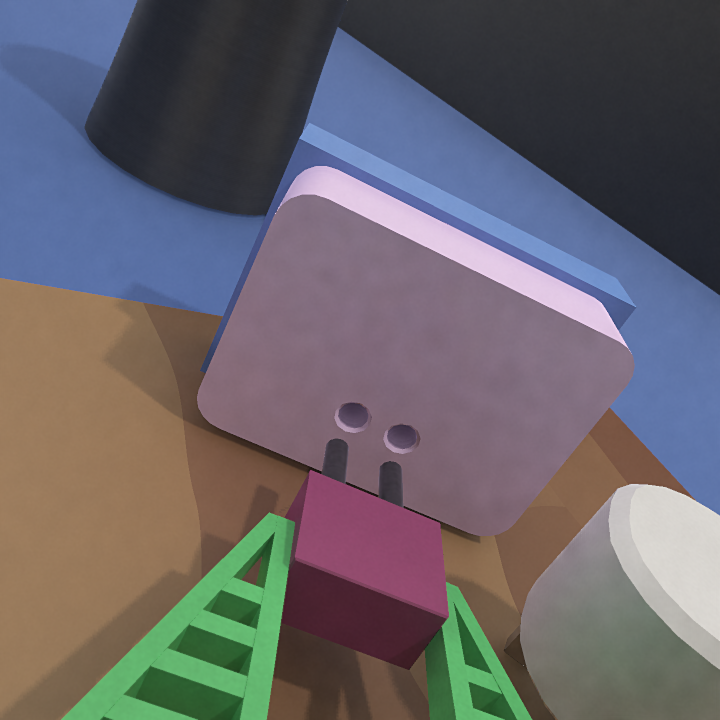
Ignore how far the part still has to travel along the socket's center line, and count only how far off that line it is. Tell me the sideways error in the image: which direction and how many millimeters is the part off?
Left, 2 mm

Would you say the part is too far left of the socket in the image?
Yes

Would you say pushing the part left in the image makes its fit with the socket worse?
Yes

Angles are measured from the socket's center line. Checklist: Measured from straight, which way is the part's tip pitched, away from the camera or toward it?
The tip is pitched 3.0° away from the camera.

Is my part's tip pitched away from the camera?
Yes.

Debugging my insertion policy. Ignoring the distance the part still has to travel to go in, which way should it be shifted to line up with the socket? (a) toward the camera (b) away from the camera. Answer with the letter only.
b
